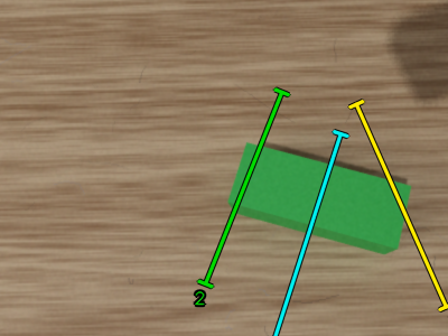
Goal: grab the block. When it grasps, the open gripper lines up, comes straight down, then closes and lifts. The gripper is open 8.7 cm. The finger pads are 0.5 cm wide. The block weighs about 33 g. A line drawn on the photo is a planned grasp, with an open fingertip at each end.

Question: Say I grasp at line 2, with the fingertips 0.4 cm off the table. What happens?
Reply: It's held firmly, and lifts cleanly.
